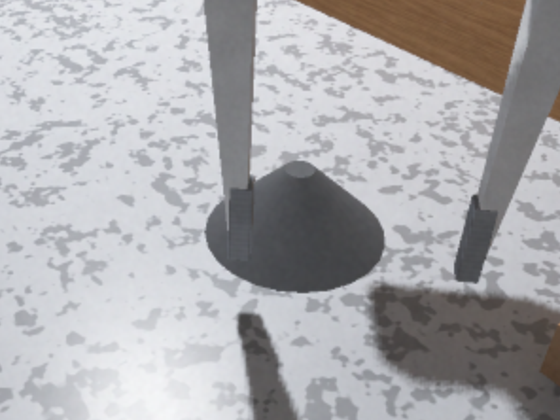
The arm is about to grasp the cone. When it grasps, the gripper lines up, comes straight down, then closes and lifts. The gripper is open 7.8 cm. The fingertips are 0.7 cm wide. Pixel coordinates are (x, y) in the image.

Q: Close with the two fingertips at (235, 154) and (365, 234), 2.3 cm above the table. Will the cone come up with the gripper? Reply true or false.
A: false
